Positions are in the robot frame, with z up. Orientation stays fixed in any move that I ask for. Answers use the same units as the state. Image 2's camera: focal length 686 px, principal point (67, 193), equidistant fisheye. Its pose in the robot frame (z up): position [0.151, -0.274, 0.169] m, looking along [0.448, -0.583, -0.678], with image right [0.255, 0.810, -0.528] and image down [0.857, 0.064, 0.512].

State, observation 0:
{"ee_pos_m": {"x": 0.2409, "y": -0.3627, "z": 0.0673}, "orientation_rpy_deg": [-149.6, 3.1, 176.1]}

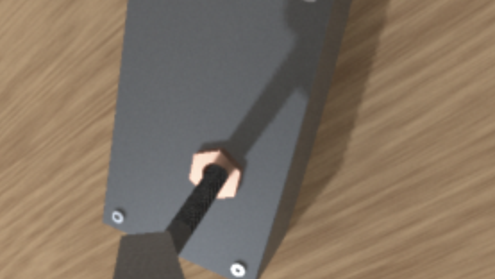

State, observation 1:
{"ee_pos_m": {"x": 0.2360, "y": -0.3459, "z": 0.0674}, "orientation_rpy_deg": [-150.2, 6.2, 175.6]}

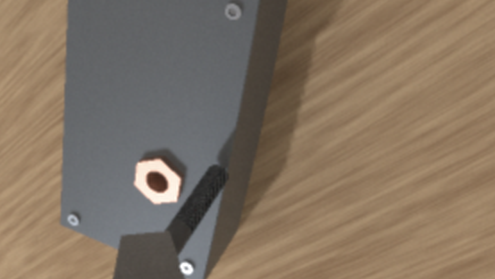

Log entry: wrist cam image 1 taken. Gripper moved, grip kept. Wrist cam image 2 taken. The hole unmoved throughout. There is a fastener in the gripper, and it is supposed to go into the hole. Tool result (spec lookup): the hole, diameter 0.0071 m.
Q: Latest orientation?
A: [-150.2, 6.2, 175.6]

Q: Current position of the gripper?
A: {"x": 0.2360, "y": -0.3459, "z": 0.0674}

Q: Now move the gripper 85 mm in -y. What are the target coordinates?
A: {"x": 0.2360, "y": -0.4309, "z": 0.0674}
